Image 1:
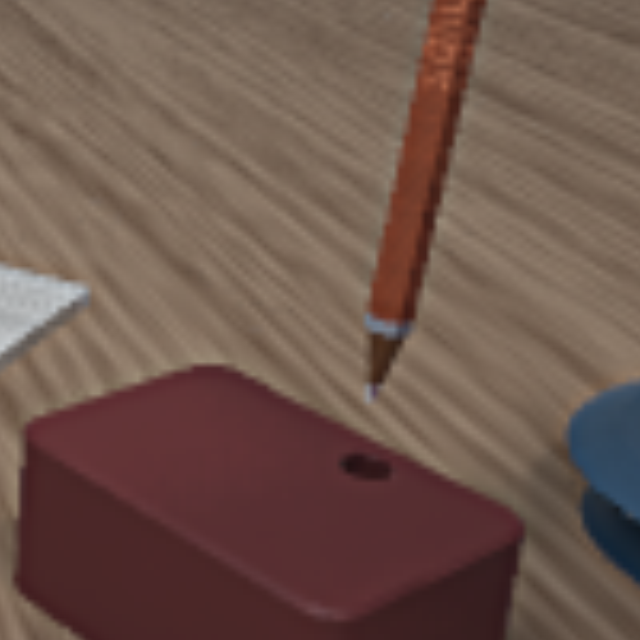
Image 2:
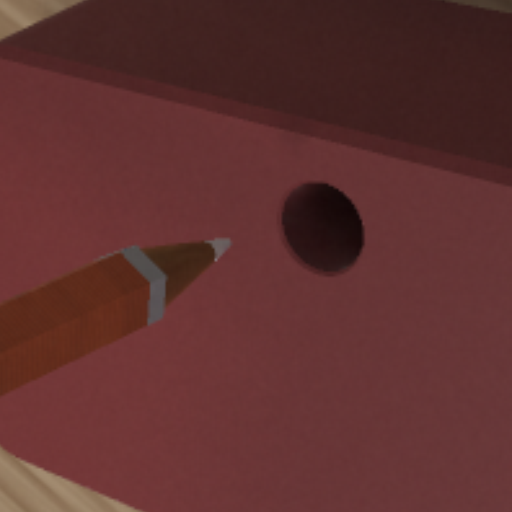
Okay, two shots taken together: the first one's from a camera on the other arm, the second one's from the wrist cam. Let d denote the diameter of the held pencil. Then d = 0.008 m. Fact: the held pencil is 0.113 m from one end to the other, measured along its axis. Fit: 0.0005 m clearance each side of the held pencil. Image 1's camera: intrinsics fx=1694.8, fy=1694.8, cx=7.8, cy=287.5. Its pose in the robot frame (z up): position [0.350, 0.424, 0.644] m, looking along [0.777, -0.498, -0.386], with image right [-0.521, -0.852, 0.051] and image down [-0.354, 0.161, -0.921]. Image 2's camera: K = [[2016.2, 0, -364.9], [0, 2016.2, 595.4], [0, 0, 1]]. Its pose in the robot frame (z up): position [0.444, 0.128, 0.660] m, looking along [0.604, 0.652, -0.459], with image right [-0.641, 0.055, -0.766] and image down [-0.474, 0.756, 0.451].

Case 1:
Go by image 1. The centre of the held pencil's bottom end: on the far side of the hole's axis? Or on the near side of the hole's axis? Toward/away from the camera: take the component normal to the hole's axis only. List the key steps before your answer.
Image 1: leading end at x=371, y=401, hole at x=366, y=465
Image 2: leading end at x=227, y=242, hole at x=320, y=228
Let g be the gap along the axis, d the offset away from image 1's camera, and s the offset to the right in image 1
s ≈ -0.8 mm
In image 1 it looks 11.0 mm out along the axis: 0.89 g + 0.46 d = 11.0
In image 2 it looks -3.3 mm across the axis (down is positive): -1.0 d + 0.08 s = -3.3
Solving: g = 10.7 mm, d = 3.2 mm
=> Far side
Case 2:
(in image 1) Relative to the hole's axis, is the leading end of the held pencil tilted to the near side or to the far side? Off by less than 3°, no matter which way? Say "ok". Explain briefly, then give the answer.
If it were straight, the held pencil would be seen about 65° from end-on
It's seen about 69° from end-on
Its rear end leans 69 - 65 = 4° to the far side, so its leading end points to the near side
=> Near side
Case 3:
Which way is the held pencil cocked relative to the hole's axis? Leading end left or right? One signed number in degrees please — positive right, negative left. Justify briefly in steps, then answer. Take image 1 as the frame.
Leading end at x=371, y=401
50 mm back along its center line: x=432, y=121
If it were straight, that would be at x=412, y=123
The difference has a component of 19.4 px right
At about 6.34 px/mm, that's 19.4 / 6.34 = 3.1 mm
Its rear end leans asin(3.1 / 50) = 4° that way, so its leading end points left
=> -4
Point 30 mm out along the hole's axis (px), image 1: x=390, y=307
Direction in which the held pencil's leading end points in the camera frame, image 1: [-0.13, 0.93, 0.34]
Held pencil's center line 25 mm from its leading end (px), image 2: x=49, y=325
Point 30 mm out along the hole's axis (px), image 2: x=113, y=352
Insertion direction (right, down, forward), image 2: [0.77, -0.45, 0.46]
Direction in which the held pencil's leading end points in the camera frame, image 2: [0.77, -0.38, 0.51]
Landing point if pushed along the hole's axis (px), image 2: x=298, y=201
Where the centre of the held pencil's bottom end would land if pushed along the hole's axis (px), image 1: x=363, y=456
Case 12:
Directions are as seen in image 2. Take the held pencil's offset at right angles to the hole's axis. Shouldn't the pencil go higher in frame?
No
